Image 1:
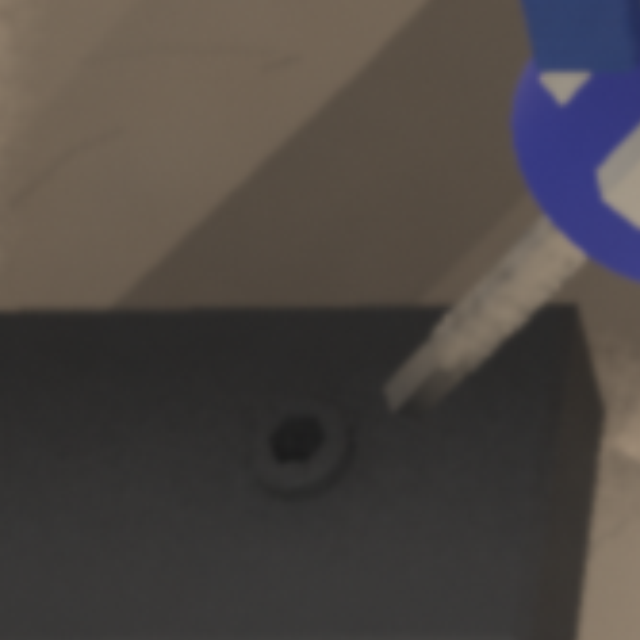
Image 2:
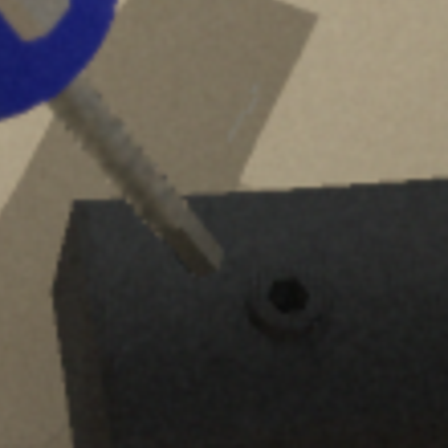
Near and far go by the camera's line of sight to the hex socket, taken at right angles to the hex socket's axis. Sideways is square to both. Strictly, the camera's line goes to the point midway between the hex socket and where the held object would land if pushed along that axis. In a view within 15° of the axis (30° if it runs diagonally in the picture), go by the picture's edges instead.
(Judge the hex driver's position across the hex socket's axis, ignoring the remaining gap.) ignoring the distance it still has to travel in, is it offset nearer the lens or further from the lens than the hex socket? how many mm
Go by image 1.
nearer the lens, 5.9 mm

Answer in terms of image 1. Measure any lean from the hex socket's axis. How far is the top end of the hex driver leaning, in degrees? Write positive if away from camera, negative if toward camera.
-21°

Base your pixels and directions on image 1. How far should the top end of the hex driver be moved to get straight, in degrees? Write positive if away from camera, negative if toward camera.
+21°

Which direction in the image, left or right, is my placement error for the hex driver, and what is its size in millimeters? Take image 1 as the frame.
Right, 9.5 mm

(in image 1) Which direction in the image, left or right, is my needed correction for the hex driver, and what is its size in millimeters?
Left, 9.5 mm

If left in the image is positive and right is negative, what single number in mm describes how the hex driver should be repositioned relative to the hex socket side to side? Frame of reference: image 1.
+9.5 mm

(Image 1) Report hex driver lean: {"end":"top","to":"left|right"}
{"end":"top","to":"right"}

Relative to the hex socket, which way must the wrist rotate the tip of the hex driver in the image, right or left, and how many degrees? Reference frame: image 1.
Right, 28 degrees

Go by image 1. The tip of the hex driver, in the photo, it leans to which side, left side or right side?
left
